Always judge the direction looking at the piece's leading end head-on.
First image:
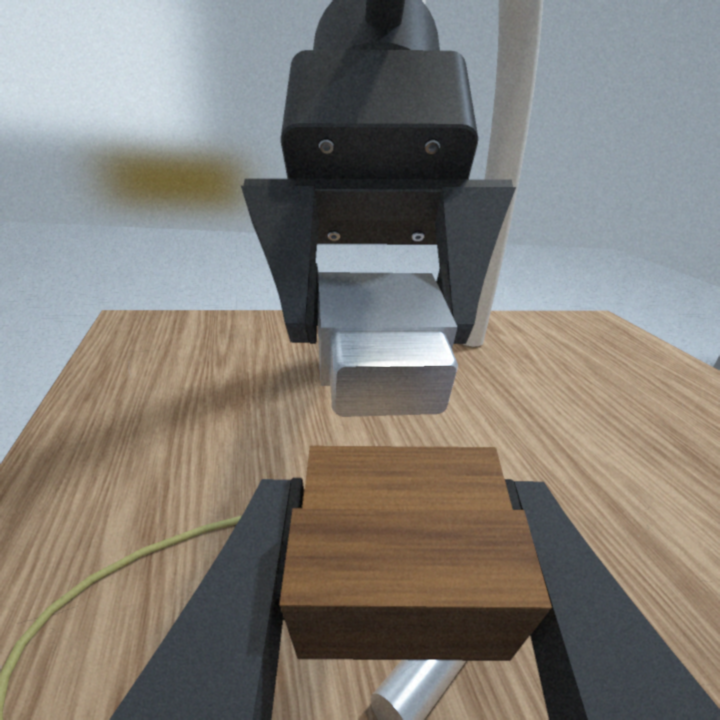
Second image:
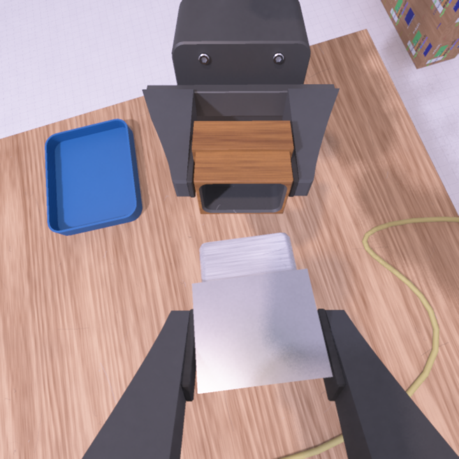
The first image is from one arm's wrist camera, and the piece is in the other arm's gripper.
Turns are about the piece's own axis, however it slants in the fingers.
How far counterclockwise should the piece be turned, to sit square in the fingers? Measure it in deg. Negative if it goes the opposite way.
4

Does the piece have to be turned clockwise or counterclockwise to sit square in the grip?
counterclockwise
